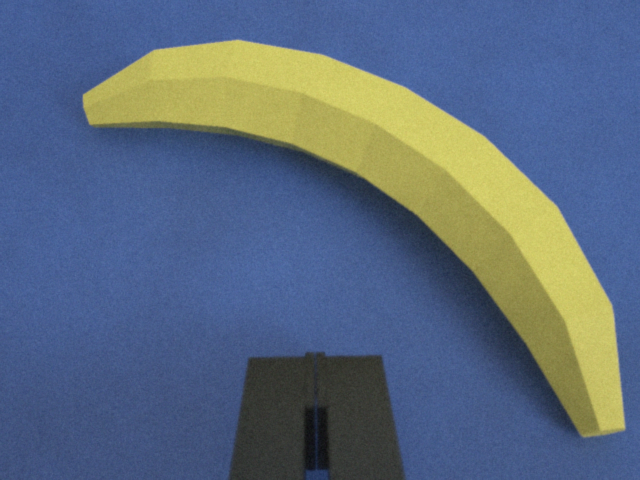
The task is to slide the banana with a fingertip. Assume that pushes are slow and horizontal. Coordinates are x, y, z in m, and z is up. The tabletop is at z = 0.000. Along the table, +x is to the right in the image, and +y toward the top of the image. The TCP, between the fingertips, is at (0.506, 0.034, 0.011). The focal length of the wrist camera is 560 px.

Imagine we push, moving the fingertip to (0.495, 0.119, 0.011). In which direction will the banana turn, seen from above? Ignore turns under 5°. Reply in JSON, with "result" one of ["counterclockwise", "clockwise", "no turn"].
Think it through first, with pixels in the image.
The push goes from (315, 382) to (277, 89).
In the image, it goes mostly up.
The center of mass is at (367, 160).
The push's line passes left of the center of mass.
Pushing up, left of the center of mass, turns it clockwise.
Answer: {"result": "clockwise"}

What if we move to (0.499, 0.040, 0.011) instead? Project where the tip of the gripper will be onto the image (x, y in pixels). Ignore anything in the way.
(283, 357)

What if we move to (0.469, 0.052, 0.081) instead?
(11, 89)
